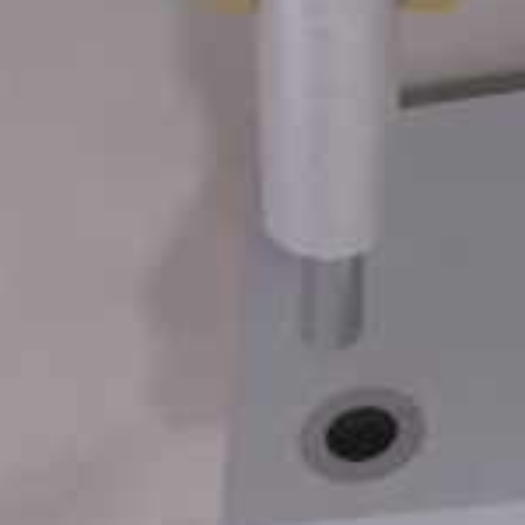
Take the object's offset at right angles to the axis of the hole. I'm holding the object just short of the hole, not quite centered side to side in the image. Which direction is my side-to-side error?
Leftward.

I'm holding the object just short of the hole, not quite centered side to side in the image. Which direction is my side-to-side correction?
Rightward.

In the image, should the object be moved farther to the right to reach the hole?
Yes

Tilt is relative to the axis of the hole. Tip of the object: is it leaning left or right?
Left.

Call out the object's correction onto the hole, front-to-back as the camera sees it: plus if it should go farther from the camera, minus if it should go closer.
-3.4 mm

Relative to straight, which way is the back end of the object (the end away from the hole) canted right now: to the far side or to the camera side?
Far side

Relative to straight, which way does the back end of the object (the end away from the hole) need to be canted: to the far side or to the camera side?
Camera side

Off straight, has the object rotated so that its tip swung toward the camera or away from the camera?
Toward the camera
